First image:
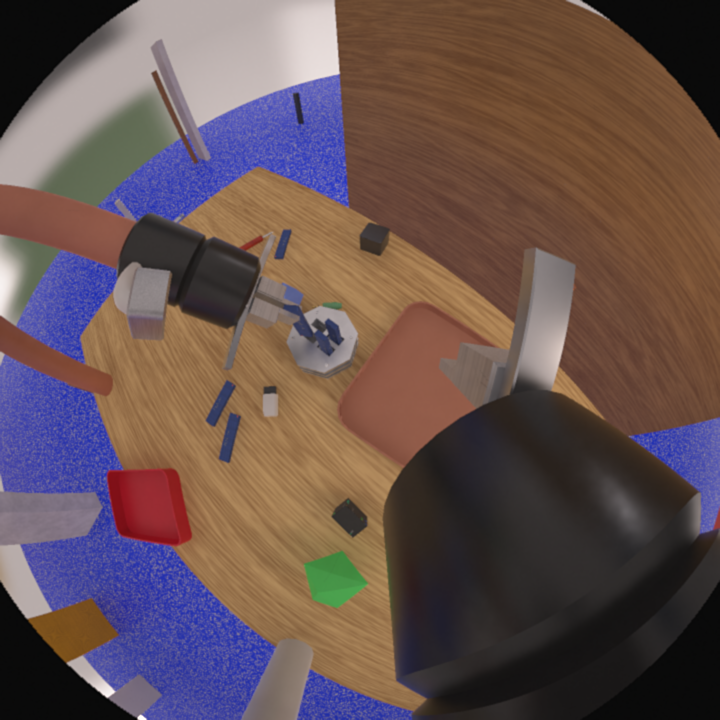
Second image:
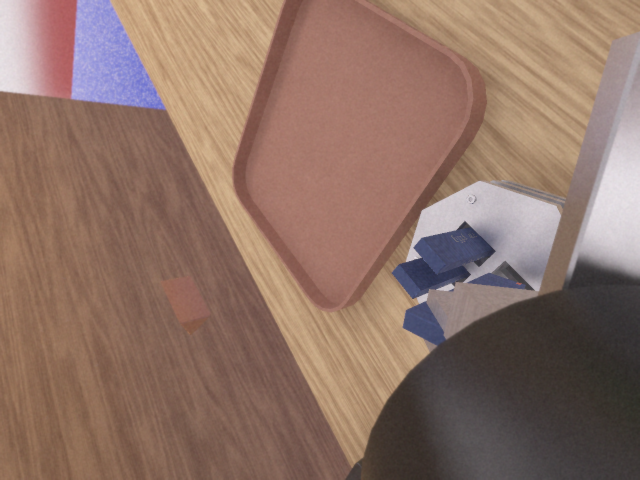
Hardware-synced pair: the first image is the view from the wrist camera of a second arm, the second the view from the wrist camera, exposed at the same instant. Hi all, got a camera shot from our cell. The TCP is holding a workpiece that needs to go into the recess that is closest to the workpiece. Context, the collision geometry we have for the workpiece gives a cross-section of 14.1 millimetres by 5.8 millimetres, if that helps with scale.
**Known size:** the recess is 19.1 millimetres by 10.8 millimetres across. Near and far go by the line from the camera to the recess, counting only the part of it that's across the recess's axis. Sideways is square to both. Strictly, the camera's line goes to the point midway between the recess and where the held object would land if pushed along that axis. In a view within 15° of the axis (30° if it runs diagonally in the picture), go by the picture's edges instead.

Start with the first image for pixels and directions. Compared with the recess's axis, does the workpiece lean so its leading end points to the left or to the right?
Right
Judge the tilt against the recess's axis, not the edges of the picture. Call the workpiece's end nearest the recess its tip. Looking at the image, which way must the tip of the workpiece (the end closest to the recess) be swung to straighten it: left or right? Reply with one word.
left
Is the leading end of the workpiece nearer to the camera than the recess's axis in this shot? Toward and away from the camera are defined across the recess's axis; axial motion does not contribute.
Yes
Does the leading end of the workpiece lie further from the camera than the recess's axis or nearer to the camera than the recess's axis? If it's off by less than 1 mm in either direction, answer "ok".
Nearer
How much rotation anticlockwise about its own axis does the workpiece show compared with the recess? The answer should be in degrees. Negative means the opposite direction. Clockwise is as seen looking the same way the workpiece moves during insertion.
30
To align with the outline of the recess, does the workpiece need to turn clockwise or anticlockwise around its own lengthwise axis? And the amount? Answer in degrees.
Clockwise, 30°
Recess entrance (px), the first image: (310, 335)
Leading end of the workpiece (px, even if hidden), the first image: (306, 334)
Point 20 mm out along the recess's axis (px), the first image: (306, 328)
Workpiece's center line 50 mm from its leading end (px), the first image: (294, 313)
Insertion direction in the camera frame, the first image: [0.02, 0.30, 0.95]
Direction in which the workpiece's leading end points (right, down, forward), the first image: [0.05, 0.29, 0.95]
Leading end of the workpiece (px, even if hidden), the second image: (505, 285)
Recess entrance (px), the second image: (512, 285)
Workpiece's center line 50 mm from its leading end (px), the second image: (445, 318)
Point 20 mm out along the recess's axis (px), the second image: (493, 296)
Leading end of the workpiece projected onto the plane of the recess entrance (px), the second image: (516, 279)
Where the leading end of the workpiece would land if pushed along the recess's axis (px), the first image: (309, 338)
